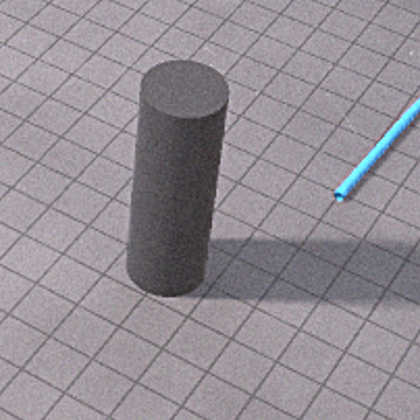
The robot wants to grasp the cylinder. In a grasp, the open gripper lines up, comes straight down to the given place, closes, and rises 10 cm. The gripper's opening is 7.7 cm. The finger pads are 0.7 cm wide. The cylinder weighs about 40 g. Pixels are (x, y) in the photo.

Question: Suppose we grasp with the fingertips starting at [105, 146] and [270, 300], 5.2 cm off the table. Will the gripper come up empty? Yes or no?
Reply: Yes
